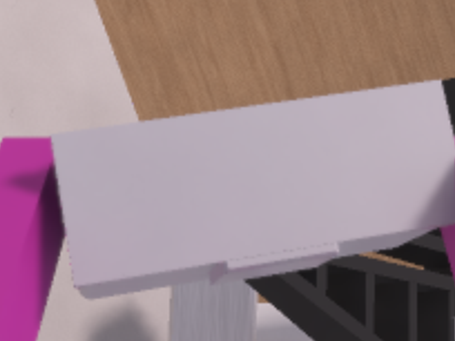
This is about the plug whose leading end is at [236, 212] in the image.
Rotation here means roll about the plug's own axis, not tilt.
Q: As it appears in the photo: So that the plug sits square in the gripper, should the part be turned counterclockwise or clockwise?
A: clockwise
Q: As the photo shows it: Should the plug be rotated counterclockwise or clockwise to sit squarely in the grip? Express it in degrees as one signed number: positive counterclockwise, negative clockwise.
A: -11
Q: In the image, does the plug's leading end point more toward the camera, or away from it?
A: away
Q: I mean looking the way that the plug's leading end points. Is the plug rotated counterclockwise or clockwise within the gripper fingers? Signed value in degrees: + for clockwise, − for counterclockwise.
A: -11
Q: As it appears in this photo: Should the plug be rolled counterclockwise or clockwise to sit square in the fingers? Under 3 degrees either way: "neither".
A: clockwise
